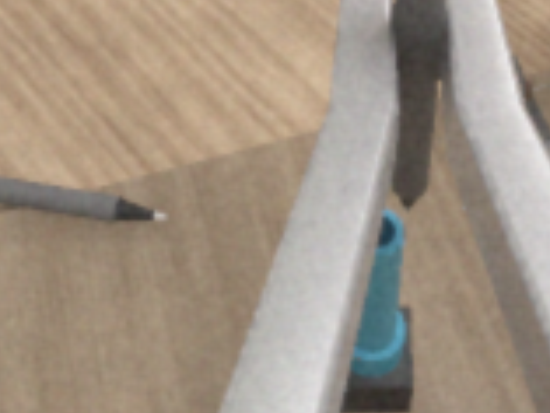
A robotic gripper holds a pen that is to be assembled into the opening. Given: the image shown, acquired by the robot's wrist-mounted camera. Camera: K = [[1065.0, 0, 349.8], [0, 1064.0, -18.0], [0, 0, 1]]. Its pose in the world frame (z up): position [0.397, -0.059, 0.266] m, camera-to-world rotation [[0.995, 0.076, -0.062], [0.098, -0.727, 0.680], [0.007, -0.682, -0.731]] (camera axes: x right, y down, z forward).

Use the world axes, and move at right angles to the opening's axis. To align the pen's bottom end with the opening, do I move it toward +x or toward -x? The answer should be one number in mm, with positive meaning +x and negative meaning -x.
-6
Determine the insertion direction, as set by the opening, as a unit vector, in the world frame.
[0.00, 0.00, -1.00]
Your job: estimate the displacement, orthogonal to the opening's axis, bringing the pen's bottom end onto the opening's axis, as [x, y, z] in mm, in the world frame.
[-5.9, -1.1, 0.0]
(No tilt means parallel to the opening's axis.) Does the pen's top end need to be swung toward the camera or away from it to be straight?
The top end needs to be swung away from the camera.
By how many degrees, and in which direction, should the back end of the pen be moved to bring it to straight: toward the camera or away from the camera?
9°, away from the camera
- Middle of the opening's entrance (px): (376, 230)
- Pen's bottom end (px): (406, 210)
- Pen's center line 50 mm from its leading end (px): (414, 91)
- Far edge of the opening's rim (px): (377, 213)
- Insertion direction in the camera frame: [-0.01, 0.68, 0.73]
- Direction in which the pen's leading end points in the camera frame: [0.02, 0.56, 0.83]
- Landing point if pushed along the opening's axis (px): (405, 228)
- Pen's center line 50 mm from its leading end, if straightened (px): (420, 53)
